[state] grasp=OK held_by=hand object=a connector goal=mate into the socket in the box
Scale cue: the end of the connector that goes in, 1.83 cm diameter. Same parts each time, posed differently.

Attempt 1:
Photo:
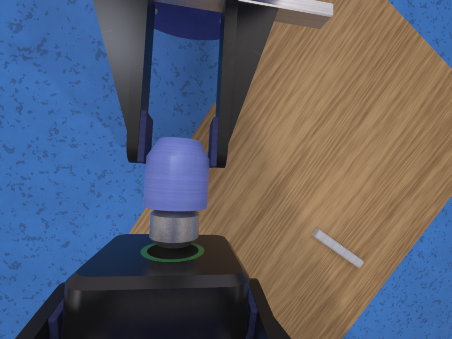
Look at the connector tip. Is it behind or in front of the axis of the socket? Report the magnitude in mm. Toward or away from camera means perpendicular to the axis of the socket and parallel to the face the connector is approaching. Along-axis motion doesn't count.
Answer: 0.0 mm
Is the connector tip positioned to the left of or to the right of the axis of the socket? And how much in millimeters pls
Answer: 0.0 mm
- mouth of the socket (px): (173, 250)
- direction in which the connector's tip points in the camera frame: [-0.05, 1.00, -0.04]

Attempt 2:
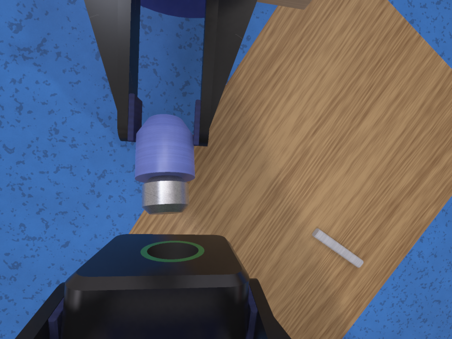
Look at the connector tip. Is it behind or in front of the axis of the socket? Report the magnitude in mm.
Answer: behind, 4.2 mm
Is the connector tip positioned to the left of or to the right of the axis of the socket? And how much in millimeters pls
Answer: left, 3.6 mm
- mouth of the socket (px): (173, 250)
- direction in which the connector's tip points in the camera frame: [0.07, 0.97, -0.25]

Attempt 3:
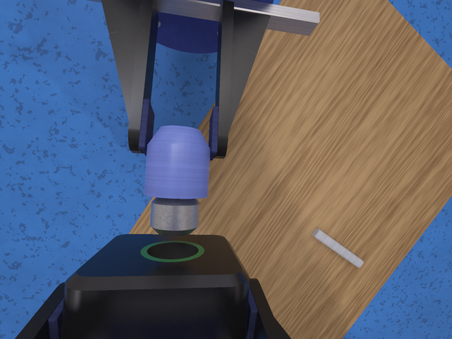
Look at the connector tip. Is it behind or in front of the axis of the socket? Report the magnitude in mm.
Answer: behind, 0.1 mm
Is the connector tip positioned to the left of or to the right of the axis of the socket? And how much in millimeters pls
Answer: 0.0 mm
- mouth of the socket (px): (173, 250)
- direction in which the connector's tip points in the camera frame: [-0.05, 1.00, -0.04]

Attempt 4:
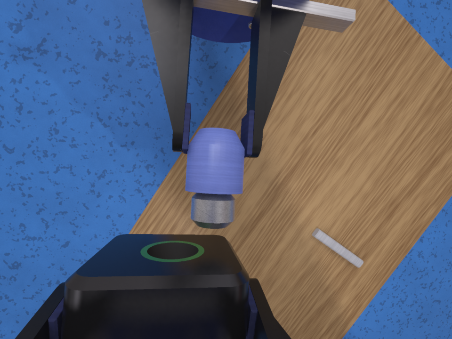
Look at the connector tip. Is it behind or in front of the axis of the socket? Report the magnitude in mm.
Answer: behind, 6.0 mm
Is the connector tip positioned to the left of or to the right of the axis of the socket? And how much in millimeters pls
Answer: right, 14.7 mm
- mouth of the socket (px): (173, 250)
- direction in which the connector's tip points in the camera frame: [-0.05, 1.00, -0.04]
